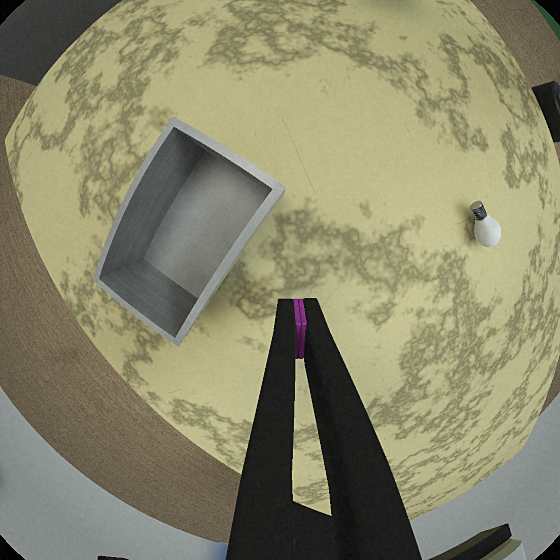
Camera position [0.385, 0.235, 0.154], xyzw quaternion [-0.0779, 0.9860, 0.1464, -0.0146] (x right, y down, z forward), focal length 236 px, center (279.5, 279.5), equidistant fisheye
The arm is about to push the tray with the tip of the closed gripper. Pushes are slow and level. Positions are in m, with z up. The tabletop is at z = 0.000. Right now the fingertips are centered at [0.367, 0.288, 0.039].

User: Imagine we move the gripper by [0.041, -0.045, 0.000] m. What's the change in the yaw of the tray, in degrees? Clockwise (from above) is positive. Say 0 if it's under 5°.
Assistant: -24

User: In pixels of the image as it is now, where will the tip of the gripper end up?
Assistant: [230, 221]

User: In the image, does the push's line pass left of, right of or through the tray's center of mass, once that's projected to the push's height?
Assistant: Right of it
